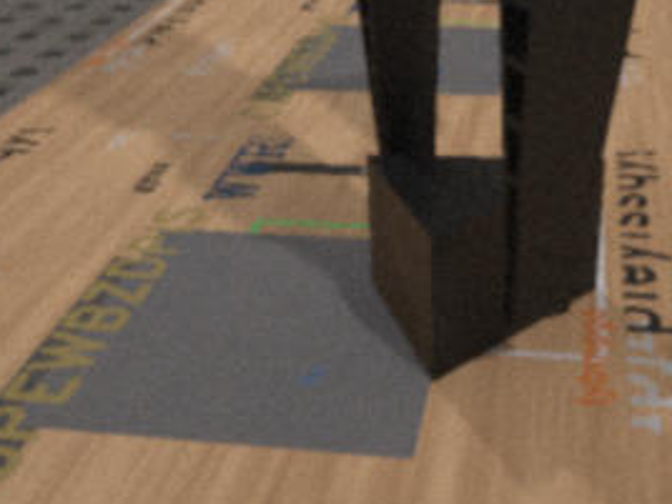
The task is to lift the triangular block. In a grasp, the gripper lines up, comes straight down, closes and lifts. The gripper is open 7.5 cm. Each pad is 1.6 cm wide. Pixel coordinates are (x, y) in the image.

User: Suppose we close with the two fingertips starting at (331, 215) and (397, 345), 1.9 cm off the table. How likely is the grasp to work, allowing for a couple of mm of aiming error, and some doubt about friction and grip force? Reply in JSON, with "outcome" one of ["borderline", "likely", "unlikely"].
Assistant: {"outcome": "unlikely"}
